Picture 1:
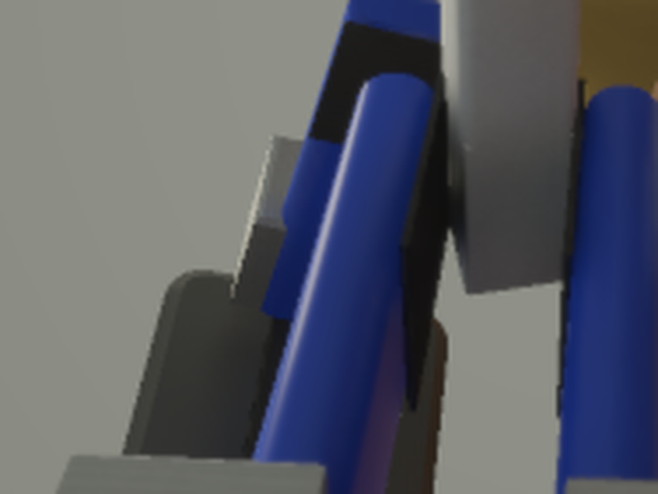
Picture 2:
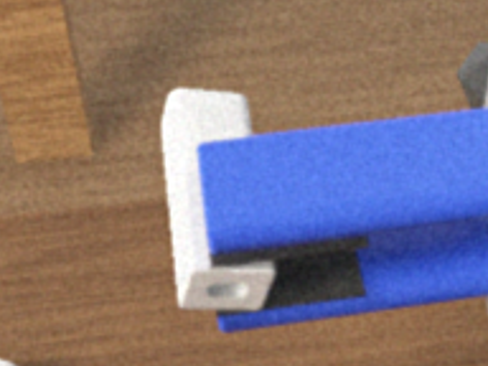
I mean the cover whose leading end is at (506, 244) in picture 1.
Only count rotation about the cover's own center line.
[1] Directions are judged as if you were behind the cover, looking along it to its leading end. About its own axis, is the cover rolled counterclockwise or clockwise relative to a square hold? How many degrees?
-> 15.8° counterclockwise
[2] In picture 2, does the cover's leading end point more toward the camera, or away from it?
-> toward
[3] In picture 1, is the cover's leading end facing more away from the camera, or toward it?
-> away
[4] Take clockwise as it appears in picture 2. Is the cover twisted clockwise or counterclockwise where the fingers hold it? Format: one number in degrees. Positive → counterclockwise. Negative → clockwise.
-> -15.8
